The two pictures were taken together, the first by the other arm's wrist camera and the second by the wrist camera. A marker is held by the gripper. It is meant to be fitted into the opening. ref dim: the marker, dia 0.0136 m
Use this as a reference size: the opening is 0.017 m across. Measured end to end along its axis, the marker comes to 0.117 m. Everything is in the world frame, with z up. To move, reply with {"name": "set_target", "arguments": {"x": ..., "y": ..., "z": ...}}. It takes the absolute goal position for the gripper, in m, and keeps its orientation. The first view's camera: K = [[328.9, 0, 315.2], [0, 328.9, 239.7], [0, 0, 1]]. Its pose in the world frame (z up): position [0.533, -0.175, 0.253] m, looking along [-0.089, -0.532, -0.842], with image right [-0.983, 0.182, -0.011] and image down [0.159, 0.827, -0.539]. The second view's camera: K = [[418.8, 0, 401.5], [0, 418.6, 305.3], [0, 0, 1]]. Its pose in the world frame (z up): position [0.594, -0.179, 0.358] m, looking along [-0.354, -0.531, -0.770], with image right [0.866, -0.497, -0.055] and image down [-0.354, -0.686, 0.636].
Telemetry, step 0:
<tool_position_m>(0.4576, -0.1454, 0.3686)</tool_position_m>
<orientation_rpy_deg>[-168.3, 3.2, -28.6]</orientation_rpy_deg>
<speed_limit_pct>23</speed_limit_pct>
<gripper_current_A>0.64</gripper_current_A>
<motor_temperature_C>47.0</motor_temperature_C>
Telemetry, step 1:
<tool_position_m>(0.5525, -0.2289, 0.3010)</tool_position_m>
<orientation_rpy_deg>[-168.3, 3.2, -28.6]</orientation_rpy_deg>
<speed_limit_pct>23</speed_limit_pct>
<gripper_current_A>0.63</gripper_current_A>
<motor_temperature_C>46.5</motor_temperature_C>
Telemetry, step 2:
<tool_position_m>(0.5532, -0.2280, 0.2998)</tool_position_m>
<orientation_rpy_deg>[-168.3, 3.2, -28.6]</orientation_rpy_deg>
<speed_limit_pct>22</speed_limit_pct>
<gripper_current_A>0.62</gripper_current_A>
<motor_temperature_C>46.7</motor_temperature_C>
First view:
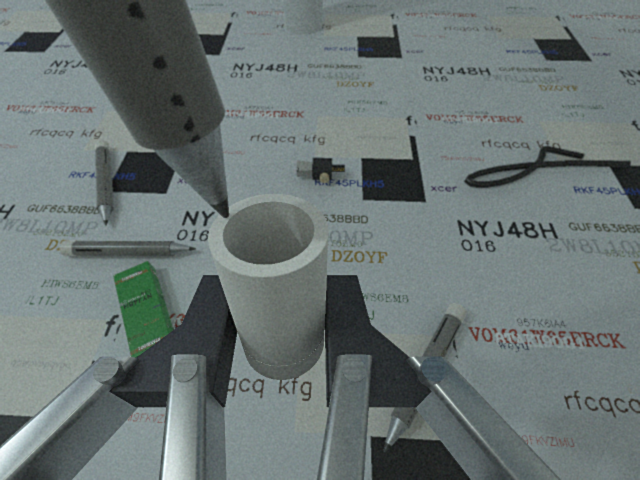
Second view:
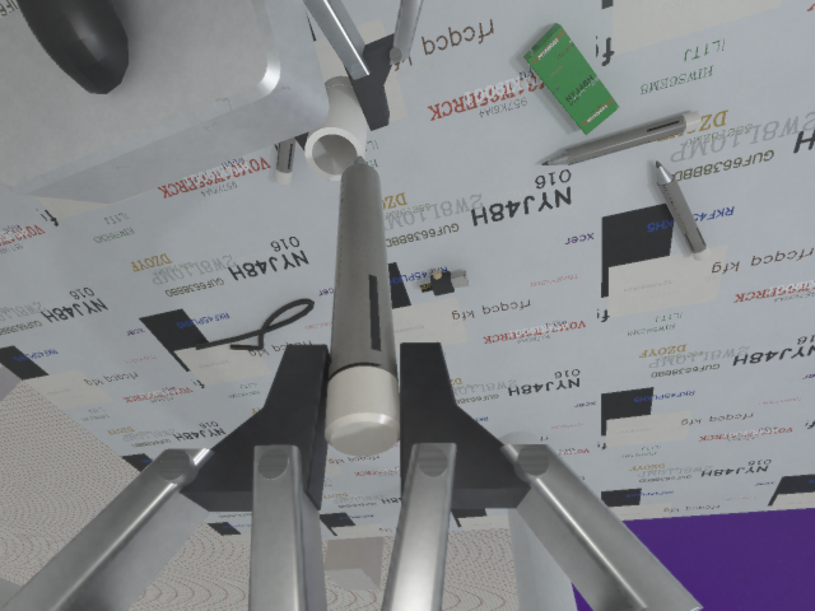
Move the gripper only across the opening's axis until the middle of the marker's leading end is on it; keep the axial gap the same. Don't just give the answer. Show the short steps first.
Now at (0.5532, -0.2280, 0.2998)
Move by (-0.0079, 0.0053, 0.0007)
x: 0.5532 - 0.0079 = 0.5453
y: -0.2280 + 0.0053 = -0.2227
z: 0.2998 + 0.0007 = 0.3005
Final answer: {"name": "set_target", "arguments": {"x": 0.5453, "y": -0.2227, "z": 0.3005}}
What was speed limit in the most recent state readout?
22%
